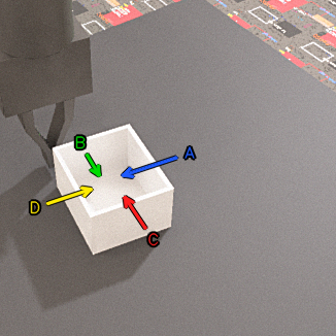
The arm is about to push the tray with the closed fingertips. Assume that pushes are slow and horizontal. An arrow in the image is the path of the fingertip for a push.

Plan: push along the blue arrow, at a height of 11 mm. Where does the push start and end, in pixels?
From (176, 157) to (123, 175)

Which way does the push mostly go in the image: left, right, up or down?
left

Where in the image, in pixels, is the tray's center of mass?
(111, 191)

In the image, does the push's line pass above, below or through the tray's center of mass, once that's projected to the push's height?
Above it

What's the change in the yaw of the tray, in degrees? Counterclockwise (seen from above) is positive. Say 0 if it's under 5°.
14
